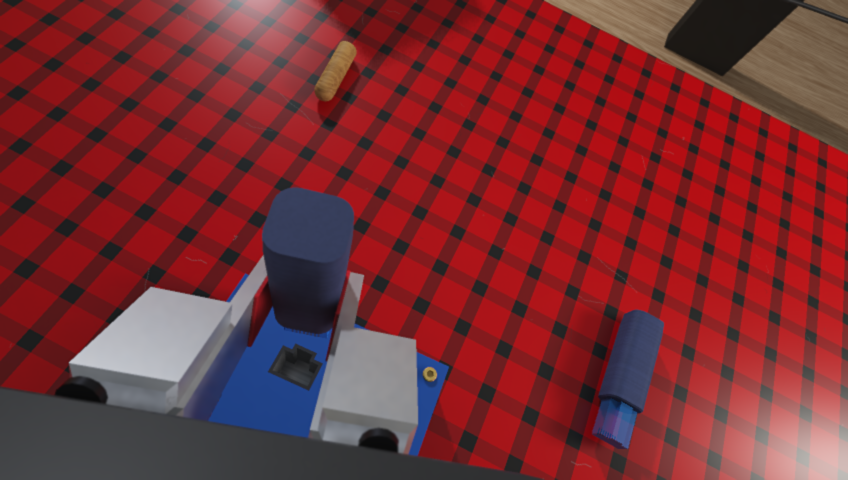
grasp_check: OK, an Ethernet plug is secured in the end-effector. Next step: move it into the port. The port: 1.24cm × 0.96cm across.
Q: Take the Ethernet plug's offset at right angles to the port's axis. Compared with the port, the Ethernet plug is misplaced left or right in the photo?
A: Right
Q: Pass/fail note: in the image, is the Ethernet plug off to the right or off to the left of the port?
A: Off to the right
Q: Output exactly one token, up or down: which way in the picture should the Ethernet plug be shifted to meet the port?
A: down
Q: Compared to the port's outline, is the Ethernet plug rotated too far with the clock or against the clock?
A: against
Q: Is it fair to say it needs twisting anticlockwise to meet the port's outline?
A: No
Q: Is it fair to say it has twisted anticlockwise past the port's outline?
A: Yes
